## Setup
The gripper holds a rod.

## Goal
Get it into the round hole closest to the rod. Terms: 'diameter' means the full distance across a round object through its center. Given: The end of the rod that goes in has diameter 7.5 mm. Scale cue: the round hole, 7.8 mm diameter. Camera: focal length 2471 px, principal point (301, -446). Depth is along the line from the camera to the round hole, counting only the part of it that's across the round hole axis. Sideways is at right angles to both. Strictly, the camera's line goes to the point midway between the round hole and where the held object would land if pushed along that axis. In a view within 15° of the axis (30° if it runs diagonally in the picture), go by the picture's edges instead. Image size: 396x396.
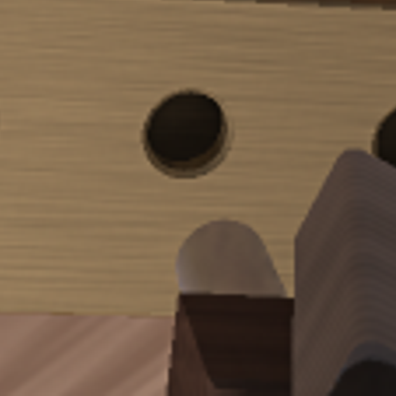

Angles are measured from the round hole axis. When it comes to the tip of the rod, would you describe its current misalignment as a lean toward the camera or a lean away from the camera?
Away
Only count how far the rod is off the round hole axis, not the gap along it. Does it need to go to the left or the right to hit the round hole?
right
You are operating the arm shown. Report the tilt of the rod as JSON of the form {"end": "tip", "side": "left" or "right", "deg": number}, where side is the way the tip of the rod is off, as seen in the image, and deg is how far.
{"end": "tip", "side": "right", "deg": 2}
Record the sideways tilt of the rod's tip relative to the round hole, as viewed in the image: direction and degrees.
Right, 2°
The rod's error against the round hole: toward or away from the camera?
Toward
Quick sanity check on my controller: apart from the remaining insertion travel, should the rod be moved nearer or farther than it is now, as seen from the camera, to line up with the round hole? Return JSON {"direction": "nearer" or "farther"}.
{"direction": "farther"}
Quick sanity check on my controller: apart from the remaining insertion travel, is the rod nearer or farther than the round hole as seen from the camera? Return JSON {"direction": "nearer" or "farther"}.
{"direction": "nearer"}
